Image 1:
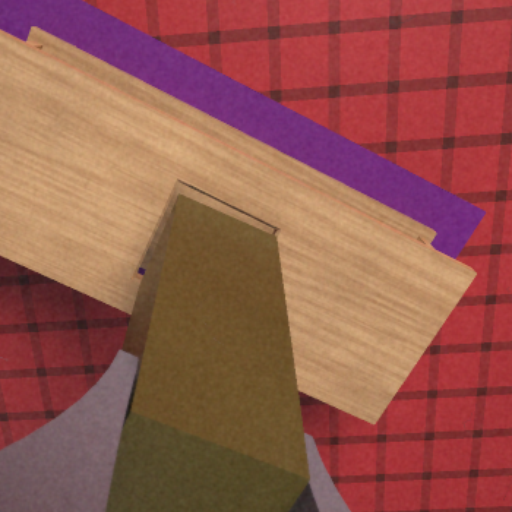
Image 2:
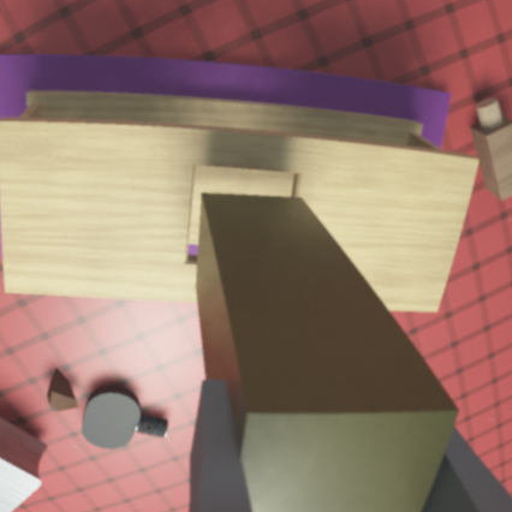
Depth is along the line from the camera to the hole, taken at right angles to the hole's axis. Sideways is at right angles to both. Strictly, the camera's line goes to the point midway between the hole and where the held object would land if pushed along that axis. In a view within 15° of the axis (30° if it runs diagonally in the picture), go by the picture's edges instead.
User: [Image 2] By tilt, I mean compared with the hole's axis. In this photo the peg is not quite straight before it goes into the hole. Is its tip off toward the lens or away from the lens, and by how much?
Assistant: Away from the lens, 5°
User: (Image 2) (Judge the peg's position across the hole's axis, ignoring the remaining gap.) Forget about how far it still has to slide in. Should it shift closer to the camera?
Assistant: Yes
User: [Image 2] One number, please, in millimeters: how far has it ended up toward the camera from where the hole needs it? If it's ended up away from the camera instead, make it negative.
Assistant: -2.0 mm
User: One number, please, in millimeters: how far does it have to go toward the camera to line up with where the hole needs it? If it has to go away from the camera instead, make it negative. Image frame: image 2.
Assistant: +2.0 mm
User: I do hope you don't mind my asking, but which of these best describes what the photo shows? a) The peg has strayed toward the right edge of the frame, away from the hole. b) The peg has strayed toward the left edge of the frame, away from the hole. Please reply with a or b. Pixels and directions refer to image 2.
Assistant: b
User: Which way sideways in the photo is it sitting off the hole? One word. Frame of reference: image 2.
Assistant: left
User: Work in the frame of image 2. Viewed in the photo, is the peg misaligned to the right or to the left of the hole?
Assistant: Left
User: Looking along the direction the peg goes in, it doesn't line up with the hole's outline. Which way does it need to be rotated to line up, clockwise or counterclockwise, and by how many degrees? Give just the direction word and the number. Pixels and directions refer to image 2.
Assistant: clockwise 2
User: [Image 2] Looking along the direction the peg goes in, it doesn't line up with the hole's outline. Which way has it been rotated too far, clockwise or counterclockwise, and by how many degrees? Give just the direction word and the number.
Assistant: counterclockwise 2
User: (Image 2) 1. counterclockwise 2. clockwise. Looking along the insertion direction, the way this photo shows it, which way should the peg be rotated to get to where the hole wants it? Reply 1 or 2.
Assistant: 2
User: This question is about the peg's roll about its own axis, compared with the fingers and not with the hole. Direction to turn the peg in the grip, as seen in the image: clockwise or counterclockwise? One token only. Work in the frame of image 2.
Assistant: clockwise
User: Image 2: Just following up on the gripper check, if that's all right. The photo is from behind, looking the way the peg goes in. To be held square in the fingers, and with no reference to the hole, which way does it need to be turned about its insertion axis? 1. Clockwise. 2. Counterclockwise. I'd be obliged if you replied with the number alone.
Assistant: 1
